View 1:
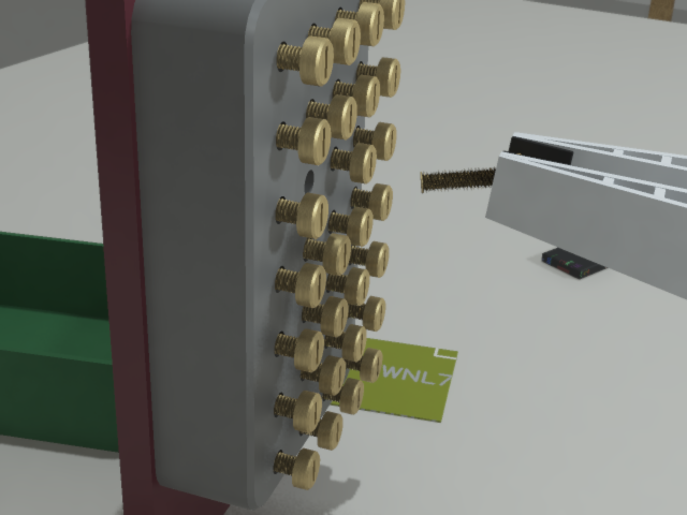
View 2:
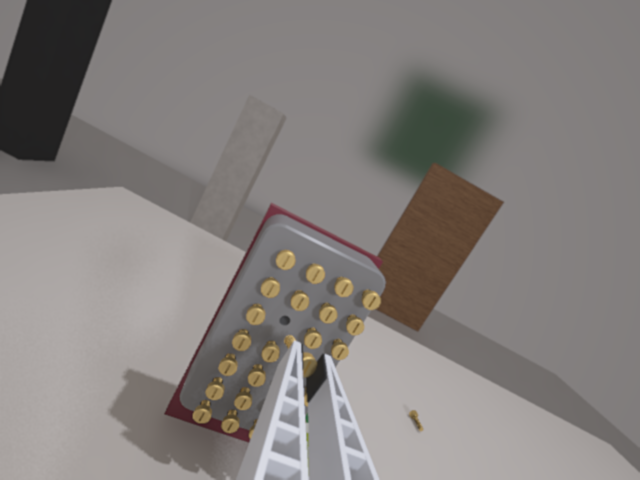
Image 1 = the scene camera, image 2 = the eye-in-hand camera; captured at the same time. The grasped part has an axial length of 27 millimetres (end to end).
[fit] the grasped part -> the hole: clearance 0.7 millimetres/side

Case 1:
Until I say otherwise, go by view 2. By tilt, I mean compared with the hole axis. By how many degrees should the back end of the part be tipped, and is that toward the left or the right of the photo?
17.9°, toward the left.

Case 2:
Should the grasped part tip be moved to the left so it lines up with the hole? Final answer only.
Yes

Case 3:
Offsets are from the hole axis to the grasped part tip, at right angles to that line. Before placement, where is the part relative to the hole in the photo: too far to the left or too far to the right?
It's too far to the right.

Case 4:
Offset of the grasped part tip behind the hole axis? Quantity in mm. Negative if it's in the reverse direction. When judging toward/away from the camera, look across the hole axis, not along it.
-5.7

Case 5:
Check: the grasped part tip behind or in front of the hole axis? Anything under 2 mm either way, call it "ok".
In front

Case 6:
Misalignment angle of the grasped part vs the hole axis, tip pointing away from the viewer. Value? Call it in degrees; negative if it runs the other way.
-0.8

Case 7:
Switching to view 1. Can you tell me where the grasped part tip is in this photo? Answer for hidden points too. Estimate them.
[420, 182]

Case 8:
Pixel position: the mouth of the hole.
[309, 182]

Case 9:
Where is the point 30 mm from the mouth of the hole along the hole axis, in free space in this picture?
[414, 201]

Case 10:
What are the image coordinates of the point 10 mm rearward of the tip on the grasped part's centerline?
[459, 179]

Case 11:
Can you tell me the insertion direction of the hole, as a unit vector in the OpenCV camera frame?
[-0.94, -0.18, 0.28]

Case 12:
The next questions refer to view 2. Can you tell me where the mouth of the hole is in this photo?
[284, 320]

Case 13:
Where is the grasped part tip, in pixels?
[288, 339]

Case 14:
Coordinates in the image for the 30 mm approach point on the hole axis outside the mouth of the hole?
[285, 347]

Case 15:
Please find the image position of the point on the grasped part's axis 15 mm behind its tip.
[298, 354]

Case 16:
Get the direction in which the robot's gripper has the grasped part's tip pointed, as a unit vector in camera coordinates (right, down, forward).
[-0.40, -0.26, 0.88]

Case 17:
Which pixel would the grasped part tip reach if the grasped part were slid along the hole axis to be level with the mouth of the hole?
[287, 312]

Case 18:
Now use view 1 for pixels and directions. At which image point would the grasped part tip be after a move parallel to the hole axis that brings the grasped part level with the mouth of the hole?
[308, 163]

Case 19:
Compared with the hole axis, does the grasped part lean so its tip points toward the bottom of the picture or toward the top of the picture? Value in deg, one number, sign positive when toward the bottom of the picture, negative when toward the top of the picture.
13.6

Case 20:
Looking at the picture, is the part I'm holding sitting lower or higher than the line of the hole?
higher

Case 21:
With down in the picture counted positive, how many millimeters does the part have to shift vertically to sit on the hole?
5.1 mm
